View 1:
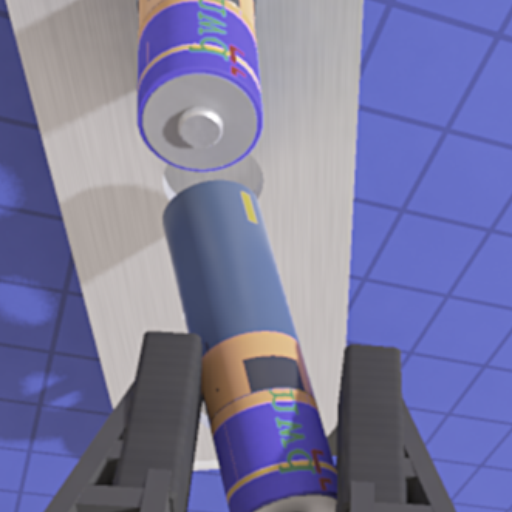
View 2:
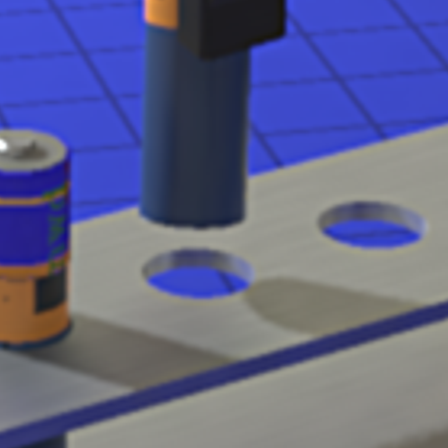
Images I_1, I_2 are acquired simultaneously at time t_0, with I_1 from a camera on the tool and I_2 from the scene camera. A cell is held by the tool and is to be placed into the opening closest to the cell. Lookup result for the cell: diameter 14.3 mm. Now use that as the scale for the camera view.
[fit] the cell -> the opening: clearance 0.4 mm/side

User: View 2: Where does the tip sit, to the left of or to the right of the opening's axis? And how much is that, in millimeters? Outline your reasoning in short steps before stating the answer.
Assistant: Tip at [192, 218], opening at [198, 272]
Gap along the axis ≈ 8.5 mm
Pushed straight in, it lands at [191, 277]
Its miss has a component of 7.1 px to the left
Scale that way ≈ 7.5 px/mm
Offset = 7.1 / 7.5 = 0.9 mm
So: left, 0.9 mm

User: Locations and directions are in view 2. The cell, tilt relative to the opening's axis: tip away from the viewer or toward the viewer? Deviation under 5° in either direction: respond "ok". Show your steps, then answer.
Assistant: If it were straight, the cell would be seen about 65° from end-on
It's seen about 77° from end-on
Its tail end leans 77 - 65 = 12° away from the viewer, so its tip points toward the viewer
So: toward

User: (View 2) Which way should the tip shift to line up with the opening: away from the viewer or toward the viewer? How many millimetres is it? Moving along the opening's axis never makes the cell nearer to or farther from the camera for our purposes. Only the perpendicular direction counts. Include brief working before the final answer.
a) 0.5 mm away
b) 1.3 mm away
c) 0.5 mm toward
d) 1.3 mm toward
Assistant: View 2: tip at [192, 218], opening at [198, 272]
View 1: tip at [210, 213], opening at [213, 182]
Let g be the gap along the axis, d the offset away from view 2's camera, and s the offset to the right in view 2
s ≈ -0.9 mm
In view 2 it looks 7.1 mm out along the axis: 0.9 g + 0.43 d = 7.1
In view 1 it looks -0.6 mm across the axis (right is positive): 0.84 d - 0.55 s = -0.6
Solving: g = 8.5 mm, d = -1.3 mm
So: b
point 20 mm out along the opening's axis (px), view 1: [217, 277]
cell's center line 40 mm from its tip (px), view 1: [272, 450]
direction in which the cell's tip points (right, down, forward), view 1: [-0.25, -0.87, 0.44]
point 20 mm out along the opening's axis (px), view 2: [201, 134]
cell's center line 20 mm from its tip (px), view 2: [197, 69]
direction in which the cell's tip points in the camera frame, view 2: [-0.02, 0.99, 0.10]
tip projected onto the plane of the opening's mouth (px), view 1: [208, 174]
